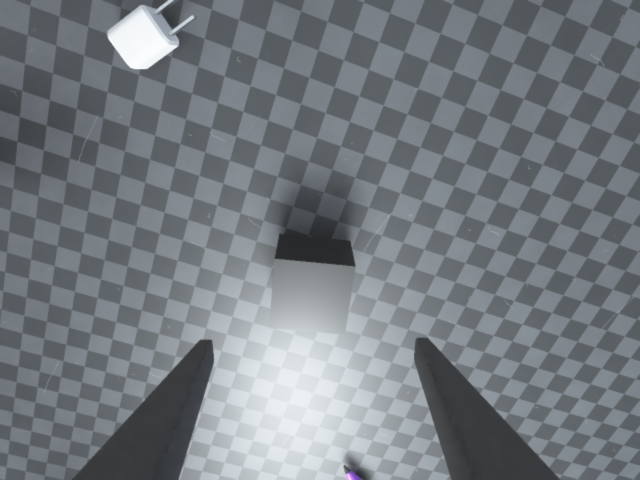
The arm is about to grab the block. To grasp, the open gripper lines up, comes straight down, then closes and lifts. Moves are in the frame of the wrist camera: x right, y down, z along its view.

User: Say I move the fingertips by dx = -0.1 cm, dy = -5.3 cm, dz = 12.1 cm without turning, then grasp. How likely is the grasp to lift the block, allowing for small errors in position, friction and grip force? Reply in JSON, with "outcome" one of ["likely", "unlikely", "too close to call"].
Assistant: {"outcome": "unlikely"}

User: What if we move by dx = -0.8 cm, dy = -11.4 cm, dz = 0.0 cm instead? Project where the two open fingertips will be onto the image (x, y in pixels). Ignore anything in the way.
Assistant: (192, 58) and (393, 58)

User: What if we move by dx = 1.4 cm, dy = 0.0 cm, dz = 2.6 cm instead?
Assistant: (258, 335) and (433, 334)

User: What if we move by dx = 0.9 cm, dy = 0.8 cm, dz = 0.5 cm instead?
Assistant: (239, 365) and (435, 363)

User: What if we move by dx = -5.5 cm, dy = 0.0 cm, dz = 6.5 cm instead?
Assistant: (141, 319) and (288, 318)

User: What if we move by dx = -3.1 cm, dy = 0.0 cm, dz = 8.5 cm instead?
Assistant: (196, 313) and (331, 312)

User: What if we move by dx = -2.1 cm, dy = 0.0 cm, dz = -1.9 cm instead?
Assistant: (140, 363) and (367, 361)

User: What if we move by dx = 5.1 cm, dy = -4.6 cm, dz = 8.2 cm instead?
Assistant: (336, 234) and (472, 233)
